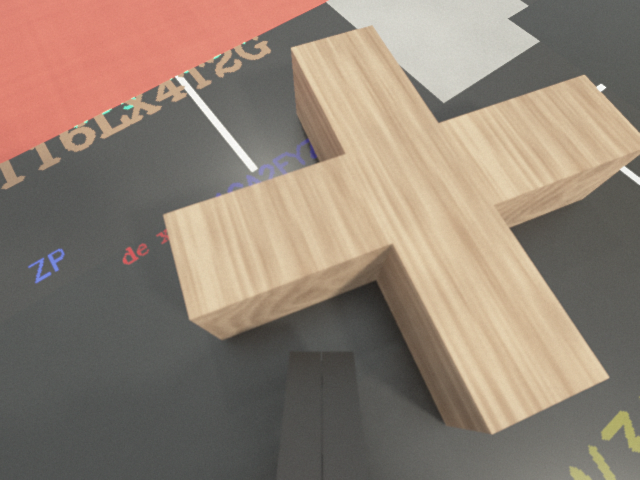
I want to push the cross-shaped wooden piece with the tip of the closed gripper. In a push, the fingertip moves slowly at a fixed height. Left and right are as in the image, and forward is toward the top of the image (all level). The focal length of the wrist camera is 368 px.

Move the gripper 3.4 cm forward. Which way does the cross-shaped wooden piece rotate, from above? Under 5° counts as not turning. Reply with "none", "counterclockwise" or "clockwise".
clockwise

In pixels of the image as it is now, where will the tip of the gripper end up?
(321, 240)

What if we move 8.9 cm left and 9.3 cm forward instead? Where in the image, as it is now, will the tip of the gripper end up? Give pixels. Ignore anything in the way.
(60, 81)
